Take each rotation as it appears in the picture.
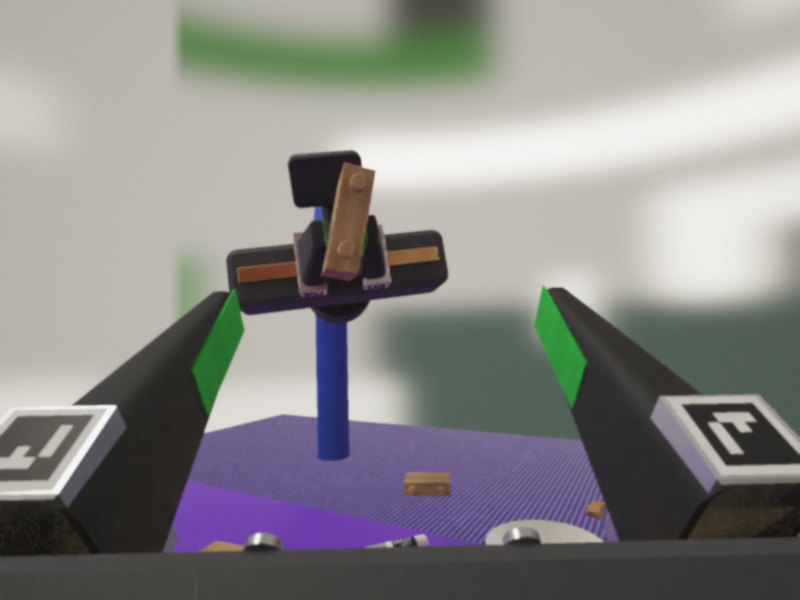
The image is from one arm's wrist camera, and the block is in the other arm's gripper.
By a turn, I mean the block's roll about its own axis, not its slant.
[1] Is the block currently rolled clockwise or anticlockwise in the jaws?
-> Clockwise

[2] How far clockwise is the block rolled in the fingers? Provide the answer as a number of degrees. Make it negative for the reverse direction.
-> 17
